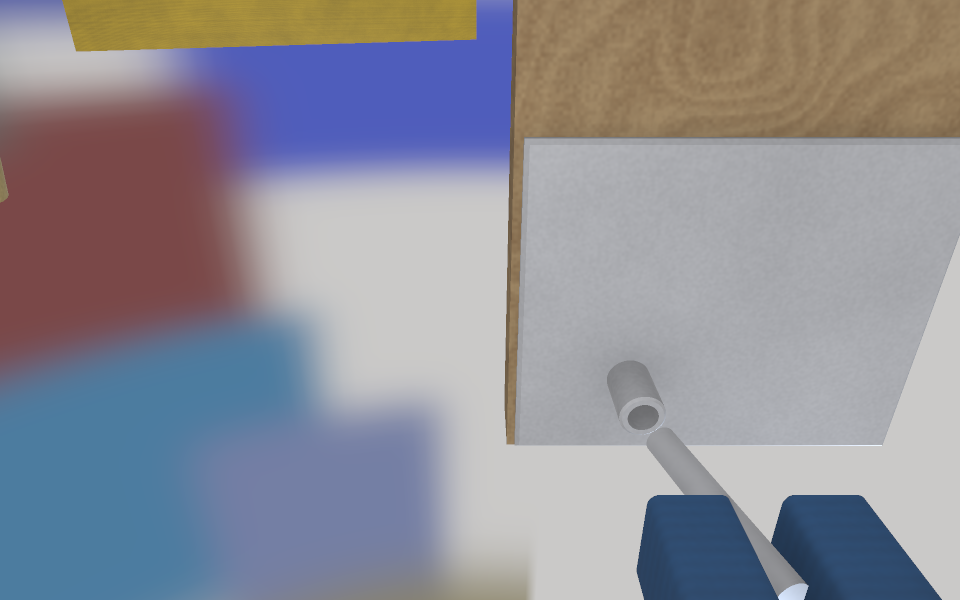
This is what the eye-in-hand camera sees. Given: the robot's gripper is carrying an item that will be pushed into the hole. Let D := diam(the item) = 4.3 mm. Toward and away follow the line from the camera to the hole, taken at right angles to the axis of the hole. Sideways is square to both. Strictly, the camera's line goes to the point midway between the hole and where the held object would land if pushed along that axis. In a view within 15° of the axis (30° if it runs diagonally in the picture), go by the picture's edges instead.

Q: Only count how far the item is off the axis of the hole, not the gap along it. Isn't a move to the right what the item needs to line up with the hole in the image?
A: No

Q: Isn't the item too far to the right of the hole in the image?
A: Yes

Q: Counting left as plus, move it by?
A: 1.1 mm

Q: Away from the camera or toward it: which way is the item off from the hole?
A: toward

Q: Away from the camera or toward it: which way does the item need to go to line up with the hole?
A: away

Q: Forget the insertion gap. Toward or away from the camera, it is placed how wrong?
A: Too much toward the camera

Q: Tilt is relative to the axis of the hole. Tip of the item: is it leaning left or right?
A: Left.
